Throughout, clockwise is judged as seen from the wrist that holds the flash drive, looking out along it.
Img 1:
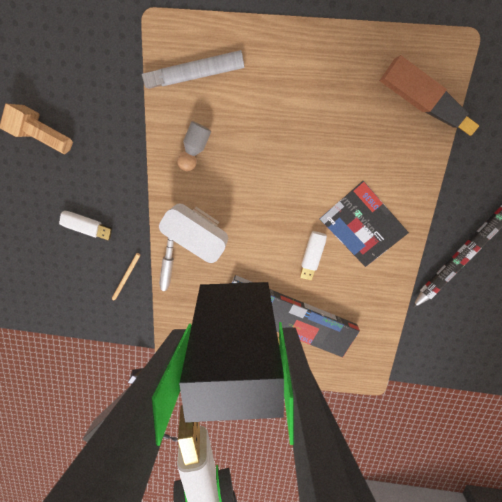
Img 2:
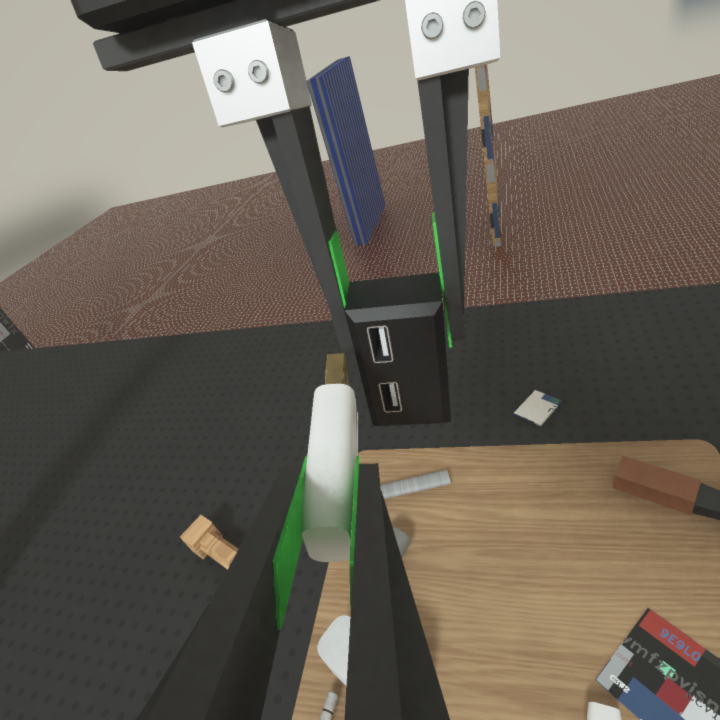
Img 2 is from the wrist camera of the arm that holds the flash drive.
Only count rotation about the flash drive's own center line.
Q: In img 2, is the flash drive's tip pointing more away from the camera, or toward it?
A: away
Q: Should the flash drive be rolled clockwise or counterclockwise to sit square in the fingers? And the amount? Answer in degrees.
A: 4° clockwise
